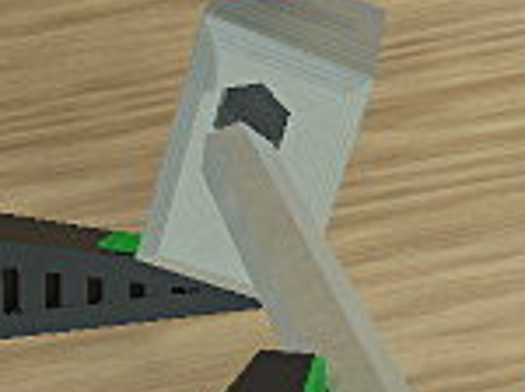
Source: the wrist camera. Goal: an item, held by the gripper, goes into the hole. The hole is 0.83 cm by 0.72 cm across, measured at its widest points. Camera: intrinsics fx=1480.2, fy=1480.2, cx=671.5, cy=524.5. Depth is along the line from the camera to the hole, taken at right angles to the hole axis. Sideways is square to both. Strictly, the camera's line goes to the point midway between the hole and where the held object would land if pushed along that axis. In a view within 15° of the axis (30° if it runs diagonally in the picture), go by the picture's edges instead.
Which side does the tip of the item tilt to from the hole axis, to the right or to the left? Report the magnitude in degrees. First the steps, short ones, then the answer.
Tip at (235, 155)
30 mm back along its center line: (302, 286)
If it were straight, that would be at (192, 250)
The difference has a component of 115.5 px to the right
At about 12.31 px/mm, that's 115.5 / 12.31 = 9.4 mm
Its tail end leans asin(9.4 / 30) = 18° that way, so its tip points to the left
Answer: left, 18 degrees

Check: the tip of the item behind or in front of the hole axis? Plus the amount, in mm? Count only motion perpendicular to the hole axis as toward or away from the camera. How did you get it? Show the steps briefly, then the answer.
Tip at (235, 155), hole at (251, 119)
Gap along the axis ≈ 9.8 mm
Pushed straight in, it lands at (246, 130)
Its miss has a component of 12.4 px away from the viewer
Scale that way ≈ 9.04 px/mm
Offset = 12.4 / 9.04 = 1.4 mm
Answer: behind, 1.4 mm

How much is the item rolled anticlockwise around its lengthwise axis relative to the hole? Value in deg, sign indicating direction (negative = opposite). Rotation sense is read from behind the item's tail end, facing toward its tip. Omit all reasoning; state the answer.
9

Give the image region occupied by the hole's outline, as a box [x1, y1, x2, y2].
[213, 83, 288, 154]

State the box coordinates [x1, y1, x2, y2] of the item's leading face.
[205, 126, 265, 184]

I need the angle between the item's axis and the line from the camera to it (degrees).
24 degrees

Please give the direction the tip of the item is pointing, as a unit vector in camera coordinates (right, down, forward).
[-0.41, -0.56, 0.72]

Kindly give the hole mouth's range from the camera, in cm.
17.0 cm

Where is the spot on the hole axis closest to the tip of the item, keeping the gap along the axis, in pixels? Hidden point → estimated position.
(240, 143)
